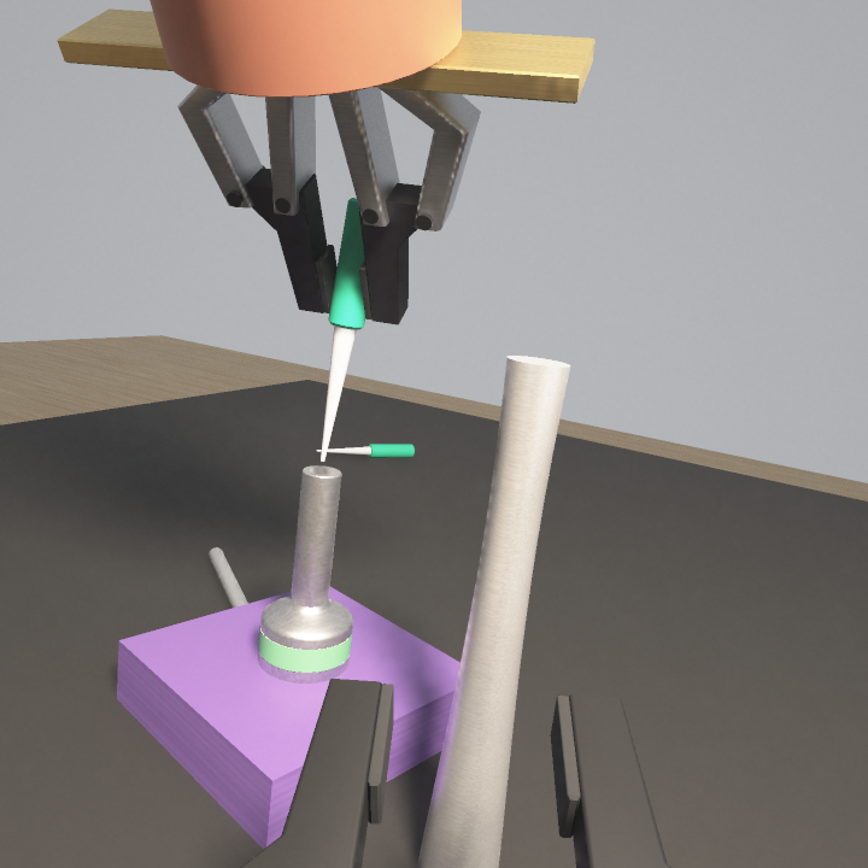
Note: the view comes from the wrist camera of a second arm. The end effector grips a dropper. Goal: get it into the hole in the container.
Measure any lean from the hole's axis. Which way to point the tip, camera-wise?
Toward the camera.

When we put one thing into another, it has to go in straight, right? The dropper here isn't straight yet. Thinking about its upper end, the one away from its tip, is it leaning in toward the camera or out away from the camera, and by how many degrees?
In toward the camera, 2 degrees.

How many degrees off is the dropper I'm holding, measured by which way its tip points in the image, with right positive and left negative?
-4°

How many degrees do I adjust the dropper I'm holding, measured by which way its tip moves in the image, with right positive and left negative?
4°
